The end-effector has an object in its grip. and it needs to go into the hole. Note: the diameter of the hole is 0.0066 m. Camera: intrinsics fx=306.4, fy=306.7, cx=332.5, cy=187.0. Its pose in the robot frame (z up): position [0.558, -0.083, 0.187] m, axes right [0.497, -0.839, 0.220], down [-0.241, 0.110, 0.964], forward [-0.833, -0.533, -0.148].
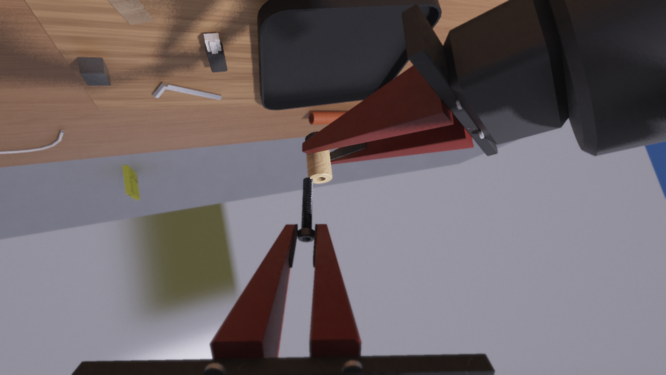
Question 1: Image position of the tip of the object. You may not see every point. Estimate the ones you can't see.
[308, 179]
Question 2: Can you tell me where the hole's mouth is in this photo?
[320, 179]
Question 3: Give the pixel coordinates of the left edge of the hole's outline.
[314, 179]
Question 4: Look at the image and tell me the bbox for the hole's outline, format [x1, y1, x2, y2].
[314, 176, 325, 181]
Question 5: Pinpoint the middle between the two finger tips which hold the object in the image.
[306, 227]
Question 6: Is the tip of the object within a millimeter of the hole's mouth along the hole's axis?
yes
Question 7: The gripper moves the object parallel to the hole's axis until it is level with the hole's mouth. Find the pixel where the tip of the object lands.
[308, 178]
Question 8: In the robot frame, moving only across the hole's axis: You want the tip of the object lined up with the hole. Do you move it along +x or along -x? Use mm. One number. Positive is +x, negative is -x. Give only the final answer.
1
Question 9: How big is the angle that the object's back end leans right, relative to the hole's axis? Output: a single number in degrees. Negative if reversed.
-5
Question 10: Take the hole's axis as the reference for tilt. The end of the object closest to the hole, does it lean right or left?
It leans right.
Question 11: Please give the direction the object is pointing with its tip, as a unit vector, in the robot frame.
[-0.27, -0.37, -0.89]
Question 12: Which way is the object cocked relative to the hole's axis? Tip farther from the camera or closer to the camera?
farther
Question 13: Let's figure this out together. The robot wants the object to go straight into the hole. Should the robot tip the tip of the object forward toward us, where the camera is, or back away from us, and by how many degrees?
Forward toward us, 13 degrees.
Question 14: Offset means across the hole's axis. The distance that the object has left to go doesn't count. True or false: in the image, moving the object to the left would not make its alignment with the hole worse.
False
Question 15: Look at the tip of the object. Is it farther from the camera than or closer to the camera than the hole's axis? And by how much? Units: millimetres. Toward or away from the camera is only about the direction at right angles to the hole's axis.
3 mm closer
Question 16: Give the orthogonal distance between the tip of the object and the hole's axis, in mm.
8
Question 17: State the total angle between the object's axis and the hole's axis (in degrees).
13
